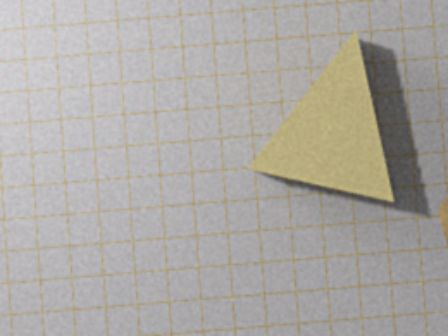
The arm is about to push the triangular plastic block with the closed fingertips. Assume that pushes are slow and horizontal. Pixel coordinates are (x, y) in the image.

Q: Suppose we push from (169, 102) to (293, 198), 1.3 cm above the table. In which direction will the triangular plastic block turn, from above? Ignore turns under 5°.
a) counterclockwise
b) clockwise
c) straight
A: a
